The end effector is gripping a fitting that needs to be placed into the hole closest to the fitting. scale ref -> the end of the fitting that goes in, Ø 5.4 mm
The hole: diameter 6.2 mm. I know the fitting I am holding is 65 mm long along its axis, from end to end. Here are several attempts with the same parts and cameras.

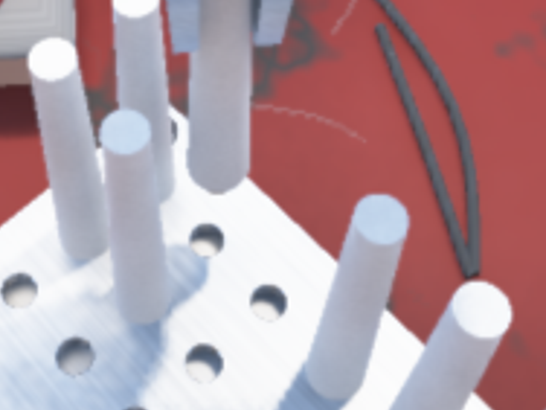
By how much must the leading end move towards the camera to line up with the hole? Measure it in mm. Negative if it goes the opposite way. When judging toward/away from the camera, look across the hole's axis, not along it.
0

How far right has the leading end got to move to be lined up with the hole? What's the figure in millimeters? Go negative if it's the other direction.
-2

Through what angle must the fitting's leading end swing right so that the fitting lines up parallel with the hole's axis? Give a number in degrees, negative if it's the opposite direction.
0.0

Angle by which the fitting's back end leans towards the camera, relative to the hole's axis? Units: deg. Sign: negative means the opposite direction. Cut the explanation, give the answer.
0.0

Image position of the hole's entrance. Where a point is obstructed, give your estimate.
[207, 239]

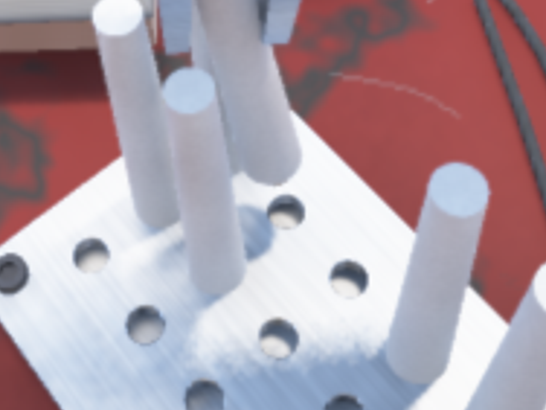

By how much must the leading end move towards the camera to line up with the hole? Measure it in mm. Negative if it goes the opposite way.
0

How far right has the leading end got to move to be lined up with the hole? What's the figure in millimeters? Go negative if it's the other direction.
2

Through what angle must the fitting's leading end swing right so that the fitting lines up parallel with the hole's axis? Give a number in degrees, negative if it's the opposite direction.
-6.0

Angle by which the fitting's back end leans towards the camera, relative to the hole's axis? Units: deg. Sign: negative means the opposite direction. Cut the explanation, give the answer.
0.9

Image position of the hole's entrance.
[286, 211]
